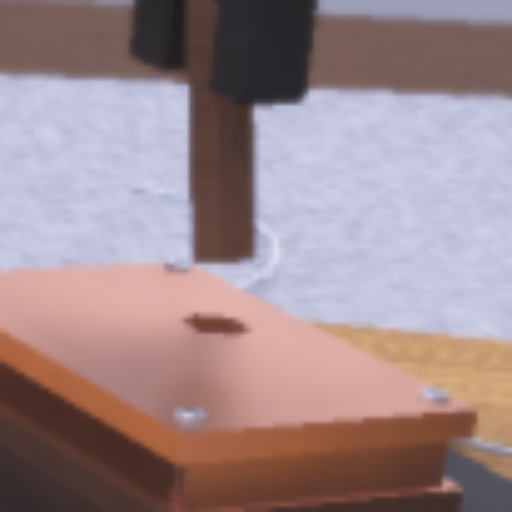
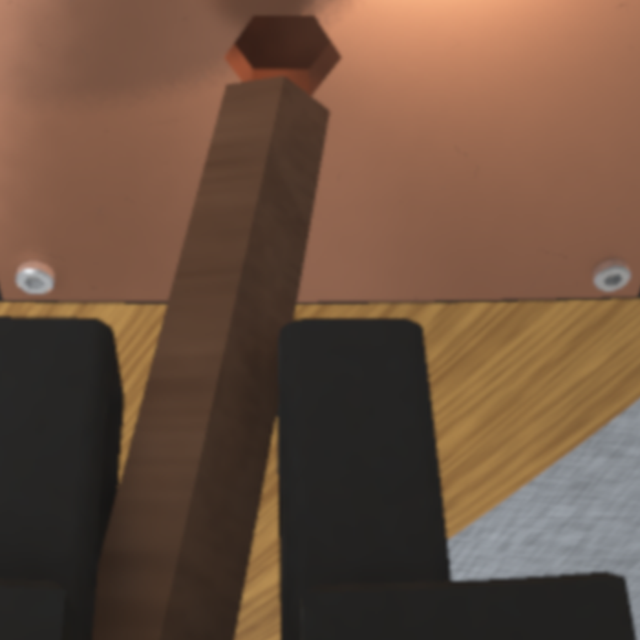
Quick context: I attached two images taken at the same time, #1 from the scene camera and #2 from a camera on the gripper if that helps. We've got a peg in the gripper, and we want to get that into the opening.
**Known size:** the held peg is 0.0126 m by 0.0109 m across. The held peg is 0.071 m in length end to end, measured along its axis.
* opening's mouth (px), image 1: [216, 324]
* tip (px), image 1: [224, 258]
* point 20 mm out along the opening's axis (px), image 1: [231, 213]
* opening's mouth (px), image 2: [283, 57]
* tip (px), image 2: [272, 118]
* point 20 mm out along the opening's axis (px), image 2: [288, 180]
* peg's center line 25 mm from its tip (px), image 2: [229, 313]
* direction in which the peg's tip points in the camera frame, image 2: [0.17, -0.72, 0.67]
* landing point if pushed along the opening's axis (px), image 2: [270, 51]
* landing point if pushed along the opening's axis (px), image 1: [215, 322]
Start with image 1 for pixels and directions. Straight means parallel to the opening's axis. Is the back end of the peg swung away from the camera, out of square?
Yes
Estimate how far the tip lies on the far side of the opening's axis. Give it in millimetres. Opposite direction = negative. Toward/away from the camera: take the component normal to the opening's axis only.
+2
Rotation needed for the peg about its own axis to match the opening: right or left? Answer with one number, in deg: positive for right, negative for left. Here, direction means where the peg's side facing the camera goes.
-19
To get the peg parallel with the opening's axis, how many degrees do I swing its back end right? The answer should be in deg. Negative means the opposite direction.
+9
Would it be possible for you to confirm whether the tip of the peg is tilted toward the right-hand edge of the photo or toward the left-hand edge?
It is tilted toward the right-hand edge.
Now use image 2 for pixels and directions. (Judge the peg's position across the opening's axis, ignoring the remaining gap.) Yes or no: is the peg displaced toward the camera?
Yes
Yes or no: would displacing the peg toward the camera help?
No
